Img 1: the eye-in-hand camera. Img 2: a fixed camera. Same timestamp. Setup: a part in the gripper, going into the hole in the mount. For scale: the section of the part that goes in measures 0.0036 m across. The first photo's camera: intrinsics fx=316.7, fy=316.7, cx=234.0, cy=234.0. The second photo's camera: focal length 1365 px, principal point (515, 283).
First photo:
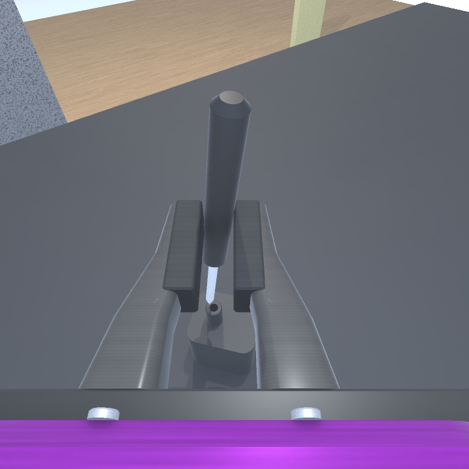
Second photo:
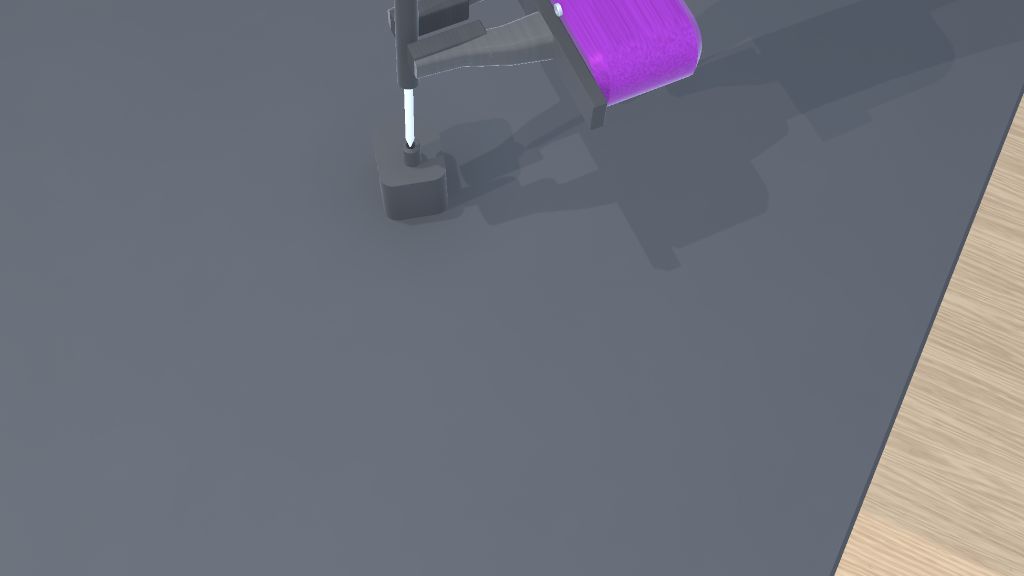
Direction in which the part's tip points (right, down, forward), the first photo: [-0.11, 0.58, 0.80]
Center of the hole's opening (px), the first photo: (213, 307)
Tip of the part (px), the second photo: (410, 146)
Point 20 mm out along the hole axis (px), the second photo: (408, 120)
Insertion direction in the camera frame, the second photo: [-0.01, 0.42, 0.91]
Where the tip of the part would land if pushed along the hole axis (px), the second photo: (410, 149)

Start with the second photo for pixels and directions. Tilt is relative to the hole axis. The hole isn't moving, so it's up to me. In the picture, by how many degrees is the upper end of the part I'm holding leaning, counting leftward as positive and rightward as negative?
-3°

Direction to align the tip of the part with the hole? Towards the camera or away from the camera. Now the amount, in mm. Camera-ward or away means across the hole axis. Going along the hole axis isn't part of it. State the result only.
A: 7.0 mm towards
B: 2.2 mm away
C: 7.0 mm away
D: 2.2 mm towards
B

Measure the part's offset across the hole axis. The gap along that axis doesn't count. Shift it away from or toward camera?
Away
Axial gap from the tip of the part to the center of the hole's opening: 2.4 mm

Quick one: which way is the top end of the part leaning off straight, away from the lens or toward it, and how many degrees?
Away from the lens, 8°

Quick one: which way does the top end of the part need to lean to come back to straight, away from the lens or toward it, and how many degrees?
Toward the lens, 8°
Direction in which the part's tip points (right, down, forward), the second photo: [-0.05, 0.54, 0.84]
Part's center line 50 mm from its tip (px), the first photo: (215, 244)
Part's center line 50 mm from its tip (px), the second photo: (407, 67)
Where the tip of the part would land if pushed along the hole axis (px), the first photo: (209, 305)
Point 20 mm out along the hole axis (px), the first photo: (211, 285)
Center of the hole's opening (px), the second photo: (410, 144)
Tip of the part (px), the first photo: (209, 303)

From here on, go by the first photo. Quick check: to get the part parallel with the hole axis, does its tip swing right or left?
Right

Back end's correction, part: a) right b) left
b

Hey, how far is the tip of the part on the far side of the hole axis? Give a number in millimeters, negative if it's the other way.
1.3

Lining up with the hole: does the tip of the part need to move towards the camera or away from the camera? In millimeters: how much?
Towards, 1.3 mm
